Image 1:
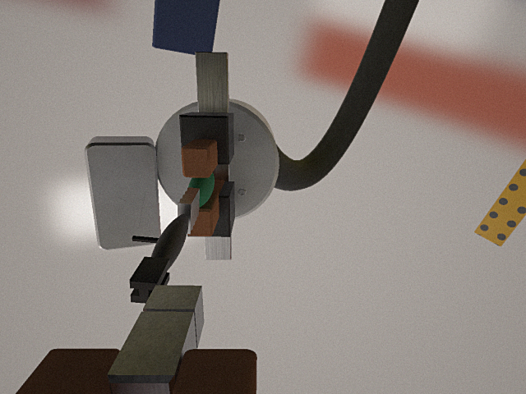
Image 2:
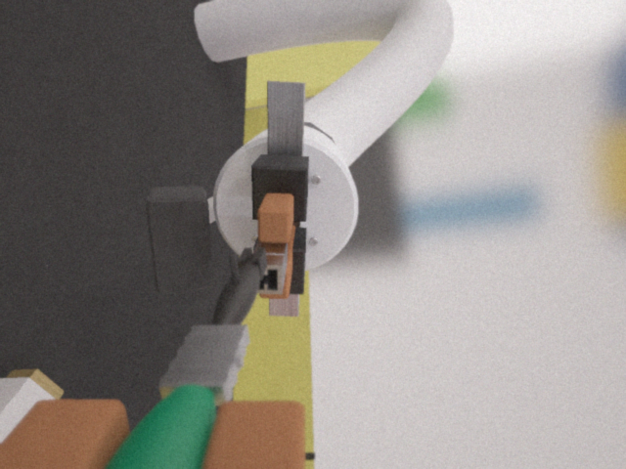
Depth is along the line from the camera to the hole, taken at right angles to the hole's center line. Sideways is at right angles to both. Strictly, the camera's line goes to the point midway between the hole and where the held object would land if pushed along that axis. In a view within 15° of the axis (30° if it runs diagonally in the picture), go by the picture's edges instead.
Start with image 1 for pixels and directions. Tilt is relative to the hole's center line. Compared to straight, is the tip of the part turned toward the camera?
No
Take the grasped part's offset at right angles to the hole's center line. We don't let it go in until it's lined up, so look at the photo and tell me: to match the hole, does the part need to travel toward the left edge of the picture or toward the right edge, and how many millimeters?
Toward the right edge, 9.1 mm
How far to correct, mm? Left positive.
-9.1 mm
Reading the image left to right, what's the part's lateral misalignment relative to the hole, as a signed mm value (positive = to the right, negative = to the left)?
-9.1 mm
